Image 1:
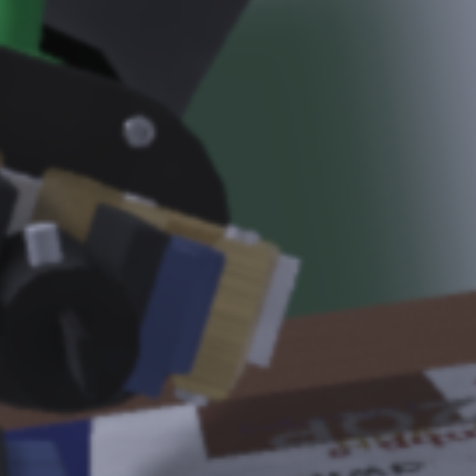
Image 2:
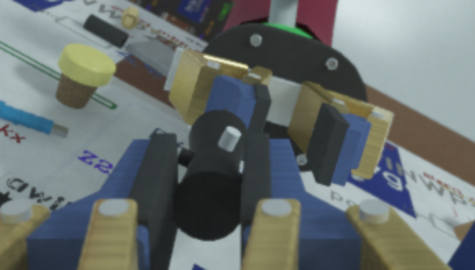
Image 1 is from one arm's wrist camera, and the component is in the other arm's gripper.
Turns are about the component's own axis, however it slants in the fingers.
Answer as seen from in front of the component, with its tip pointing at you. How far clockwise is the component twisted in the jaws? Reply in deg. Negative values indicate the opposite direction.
-27
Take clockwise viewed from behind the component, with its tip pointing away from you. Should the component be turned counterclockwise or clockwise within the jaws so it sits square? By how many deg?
counterclockwise, 27°
